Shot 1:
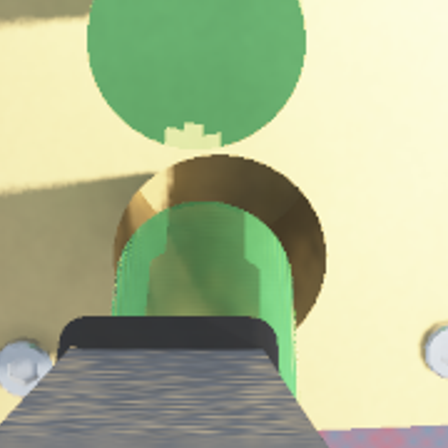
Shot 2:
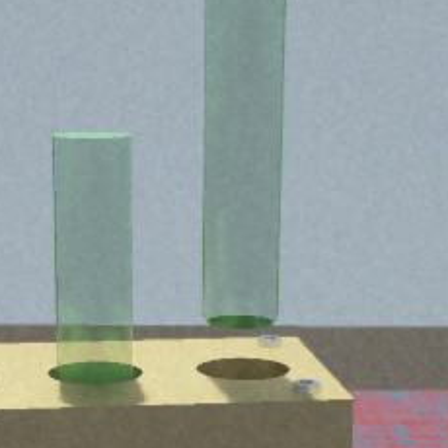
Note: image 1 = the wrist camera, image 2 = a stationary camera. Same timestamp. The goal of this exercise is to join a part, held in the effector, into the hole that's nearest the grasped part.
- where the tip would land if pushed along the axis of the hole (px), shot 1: (205, 248)
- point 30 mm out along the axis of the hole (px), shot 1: (217, 419)
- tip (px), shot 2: (239, 322)
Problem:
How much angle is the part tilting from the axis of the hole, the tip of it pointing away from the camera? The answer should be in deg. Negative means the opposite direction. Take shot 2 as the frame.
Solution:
0.1
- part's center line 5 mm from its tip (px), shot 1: (203, 307)
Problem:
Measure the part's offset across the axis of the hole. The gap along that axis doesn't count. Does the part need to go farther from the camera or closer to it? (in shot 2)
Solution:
Farther from the camera, by 1.1 mm.
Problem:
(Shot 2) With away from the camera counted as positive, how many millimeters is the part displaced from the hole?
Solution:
-1.1 mm
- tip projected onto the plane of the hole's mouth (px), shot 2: (238, 370)
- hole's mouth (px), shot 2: (243, 368)
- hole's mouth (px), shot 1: (219, 258)
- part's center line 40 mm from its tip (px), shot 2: (244, 39)
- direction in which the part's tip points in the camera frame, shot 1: [0.00, -0.41, 0.91]
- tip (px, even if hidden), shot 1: (204, 282)
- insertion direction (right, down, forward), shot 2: [0.00, 0.96, 0.29]
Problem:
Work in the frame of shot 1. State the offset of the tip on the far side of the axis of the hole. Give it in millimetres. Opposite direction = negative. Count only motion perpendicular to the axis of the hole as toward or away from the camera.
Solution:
-0.7
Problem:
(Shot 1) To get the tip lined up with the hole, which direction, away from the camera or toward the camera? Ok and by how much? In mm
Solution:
away, 0.7 mm
